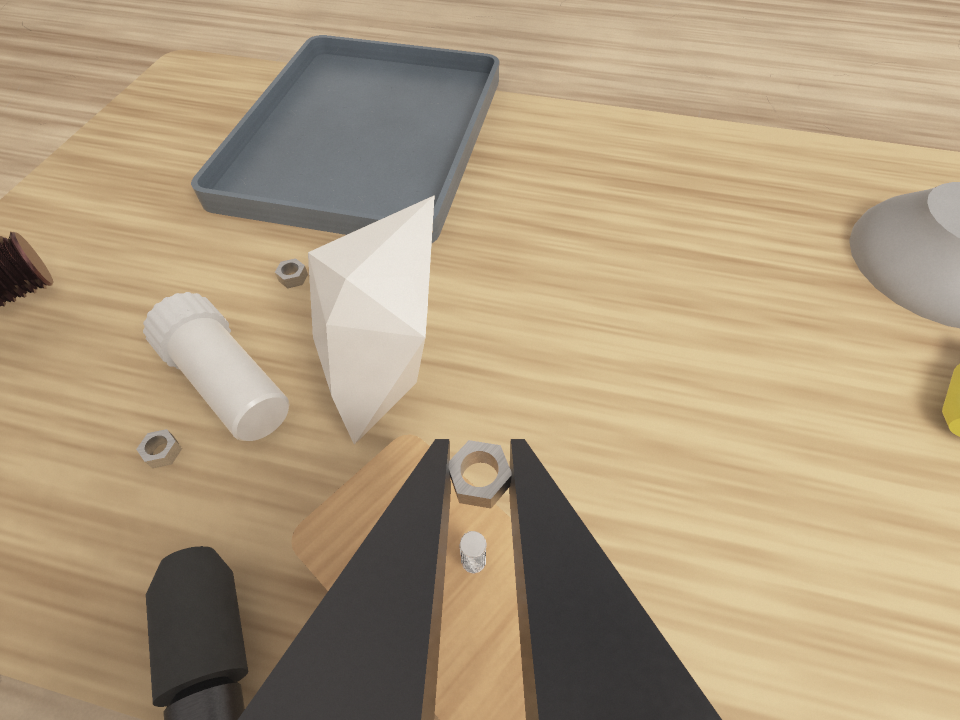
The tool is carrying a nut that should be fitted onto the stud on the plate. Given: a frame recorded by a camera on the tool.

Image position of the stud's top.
[472, 543]
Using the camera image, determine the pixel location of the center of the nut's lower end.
[480, 479]
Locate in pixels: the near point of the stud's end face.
[473, 557]
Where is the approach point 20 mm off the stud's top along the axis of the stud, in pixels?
[471, 511]
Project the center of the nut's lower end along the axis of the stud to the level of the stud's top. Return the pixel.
[480, 535]
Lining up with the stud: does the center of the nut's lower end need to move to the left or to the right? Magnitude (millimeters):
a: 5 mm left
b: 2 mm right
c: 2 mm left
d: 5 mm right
c
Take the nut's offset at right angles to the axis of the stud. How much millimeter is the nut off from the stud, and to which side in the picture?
2 mm to the right
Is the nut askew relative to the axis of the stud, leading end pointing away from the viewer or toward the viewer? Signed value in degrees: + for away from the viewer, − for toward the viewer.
1.9
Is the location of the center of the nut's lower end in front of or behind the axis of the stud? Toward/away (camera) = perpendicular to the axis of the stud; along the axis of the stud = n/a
Behind
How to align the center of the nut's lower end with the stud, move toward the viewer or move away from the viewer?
Toward
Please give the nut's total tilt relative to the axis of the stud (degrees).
2.6°
